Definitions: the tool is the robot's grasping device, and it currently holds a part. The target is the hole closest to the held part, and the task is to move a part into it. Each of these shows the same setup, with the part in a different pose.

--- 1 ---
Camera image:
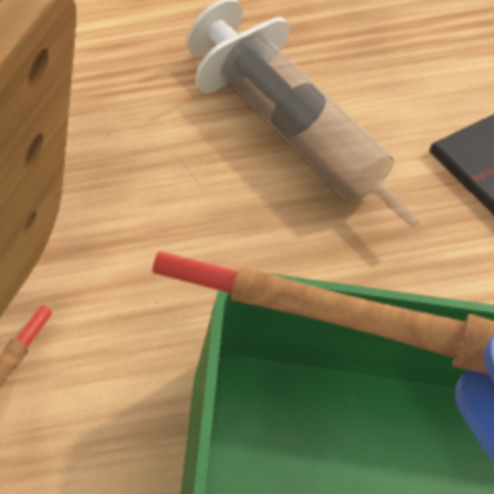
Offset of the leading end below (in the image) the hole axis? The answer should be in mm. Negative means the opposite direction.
-3
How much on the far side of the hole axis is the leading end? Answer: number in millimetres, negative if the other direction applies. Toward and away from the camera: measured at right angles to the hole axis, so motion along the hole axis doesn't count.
+1
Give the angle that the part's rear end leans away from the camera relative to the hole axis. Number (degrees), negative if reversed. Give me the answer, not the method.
+1
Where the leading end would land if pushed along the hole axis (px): (37, 209)
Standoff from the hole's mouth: 24 mm

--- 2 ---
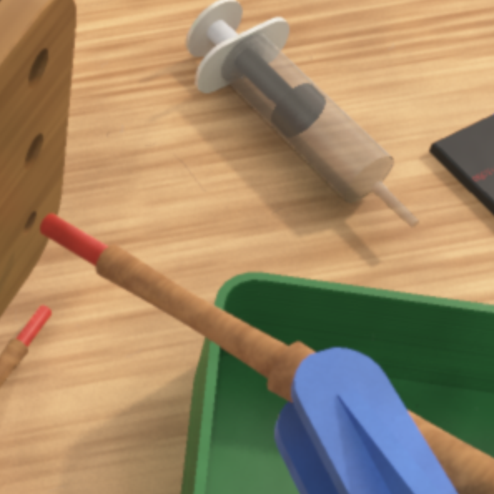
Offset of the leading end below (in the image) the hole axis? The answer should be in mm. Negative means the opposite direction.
-1
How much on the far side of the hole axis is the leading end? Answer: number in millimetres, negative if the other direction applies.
-1
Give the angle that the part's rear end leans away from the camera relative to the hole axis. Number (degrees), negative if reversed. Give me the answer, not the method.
-17
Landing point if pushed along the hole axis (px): (31, 216)
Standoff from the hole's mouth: 3 mm

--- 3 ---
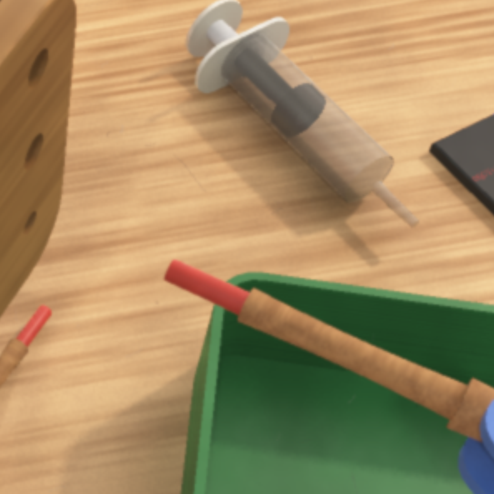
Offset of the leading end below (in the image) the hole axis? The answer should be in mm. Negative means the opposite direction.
-3
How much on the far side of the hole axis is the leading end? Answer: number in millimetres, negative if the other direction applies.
-2
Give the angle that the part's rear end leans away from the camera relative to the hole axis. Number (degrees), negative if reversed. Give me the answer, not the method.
0
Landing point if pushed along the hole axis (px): (32, 208)
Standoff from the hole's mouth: 28 mm

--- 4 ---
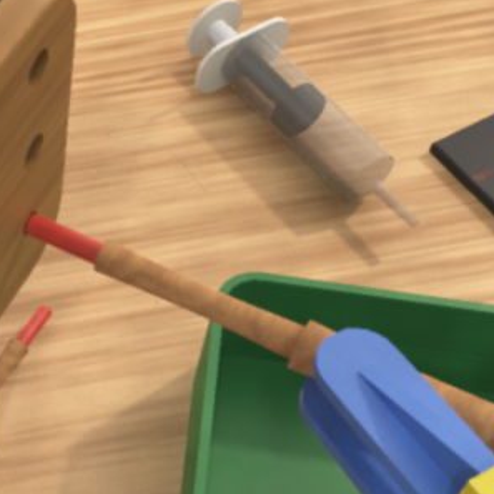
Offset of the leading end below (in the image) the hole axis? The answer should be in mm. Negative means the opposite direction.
0
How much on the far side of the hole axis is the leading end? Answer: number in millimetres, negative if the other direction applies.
0
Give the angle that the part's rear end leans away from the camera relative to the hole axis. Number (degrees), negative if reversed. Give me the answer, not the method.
0
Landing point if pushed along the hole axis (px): (29, 223)
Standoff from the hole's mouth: 0 mm

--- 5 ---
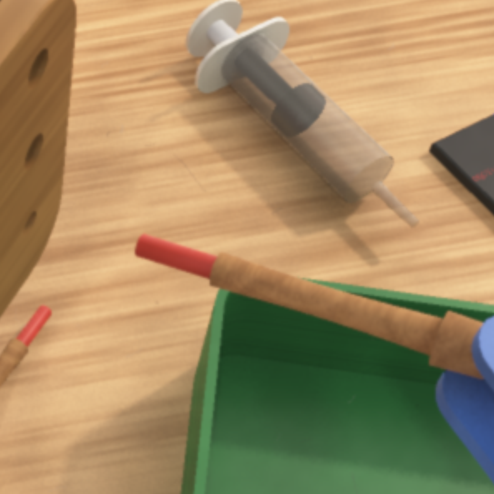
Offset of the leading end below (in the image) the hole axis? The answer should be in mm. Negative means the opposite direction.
-4
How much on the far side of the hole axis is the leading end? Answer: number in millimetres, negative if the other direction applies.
-2
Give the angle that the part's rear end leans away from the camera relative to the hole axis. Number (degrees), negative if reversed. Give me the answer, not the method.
-8
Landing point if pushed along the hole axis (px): (37, 199)
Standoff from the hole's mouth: 21 mm

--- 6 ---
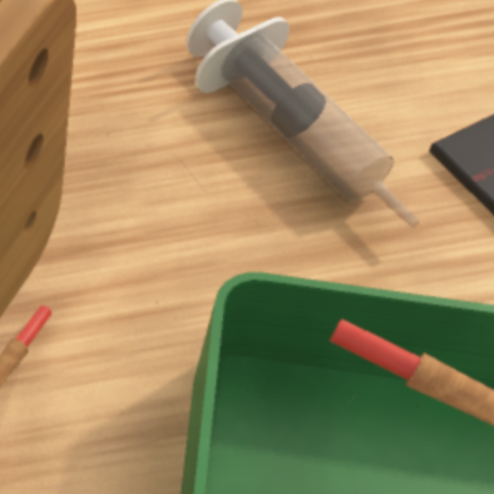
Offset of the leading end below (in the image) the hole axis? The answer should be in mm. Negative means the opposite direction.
-5
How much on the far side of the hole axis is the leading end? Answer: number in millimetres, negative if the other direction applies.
+4
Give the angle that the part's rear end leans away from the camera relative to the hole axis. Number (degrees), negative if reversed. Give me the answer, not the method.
+3
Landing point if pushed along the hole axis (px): (46, 202)
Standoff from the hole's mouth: 58 mm

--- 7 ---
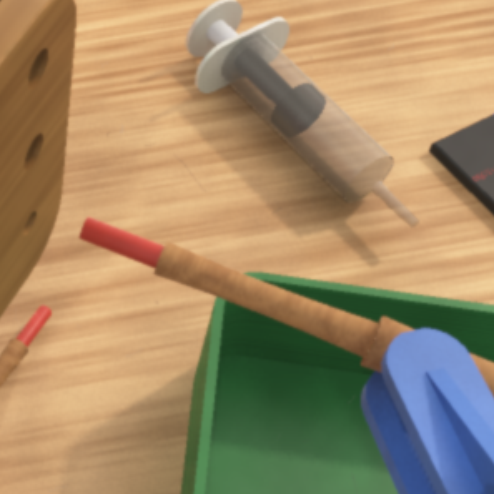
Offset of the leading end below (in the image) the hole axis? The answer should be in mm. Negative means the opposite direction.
-3
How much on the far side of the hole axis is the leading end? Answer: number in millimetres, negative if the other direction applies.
-5
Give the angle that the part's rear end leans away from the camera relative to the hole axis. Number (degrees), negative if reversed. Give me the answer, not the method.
+5
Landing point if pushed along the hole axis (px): (30, 203)
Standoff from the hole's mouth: 11 mm
